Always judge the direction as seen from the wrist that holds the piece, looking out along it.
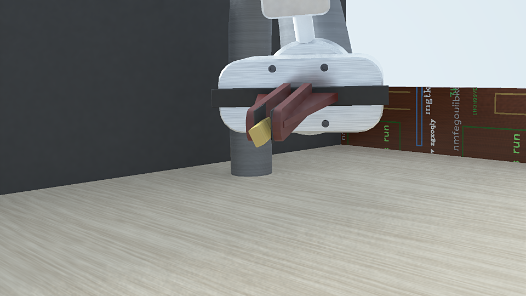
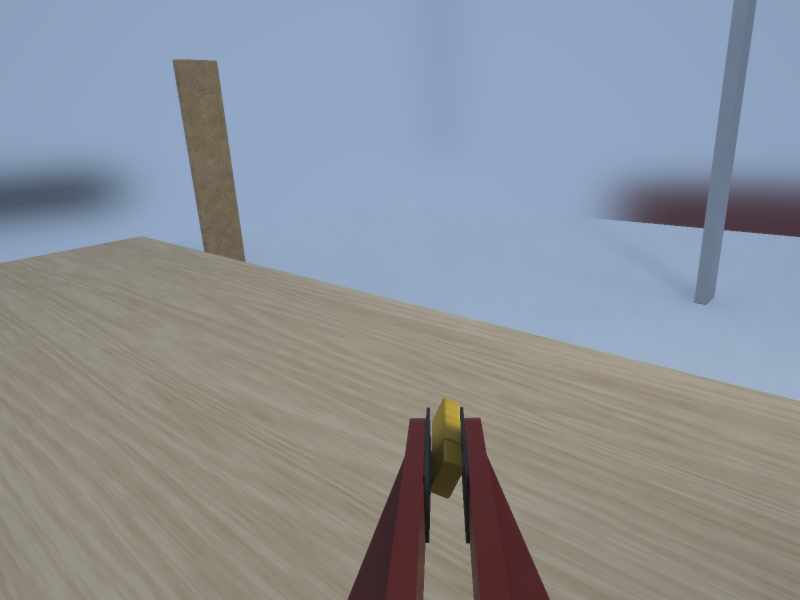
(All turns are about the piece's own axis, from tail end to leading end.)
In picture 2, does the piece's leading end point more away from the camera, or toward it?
Away
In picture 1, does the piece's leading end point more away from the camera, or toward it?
Toward
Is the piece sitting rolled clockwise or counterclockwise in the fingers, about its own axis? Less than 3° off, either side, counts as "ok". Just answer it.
Clockwise
